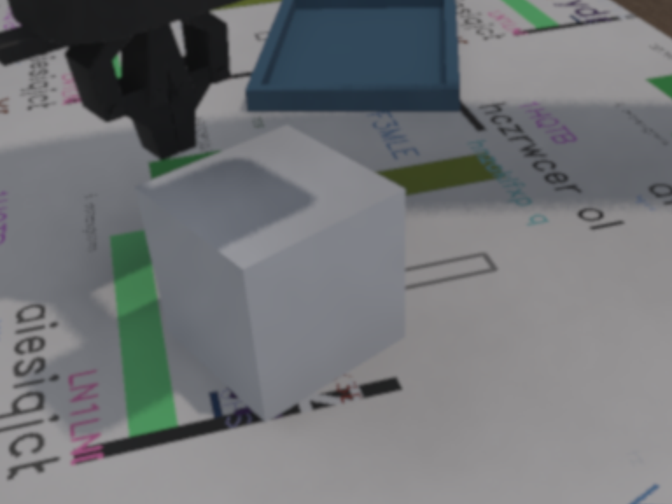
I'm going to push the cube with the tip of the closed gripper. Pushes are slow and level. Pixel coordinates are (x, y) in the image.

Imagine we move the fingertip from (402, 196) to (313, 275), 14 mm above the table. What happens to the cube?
It slides along with almost no turn.
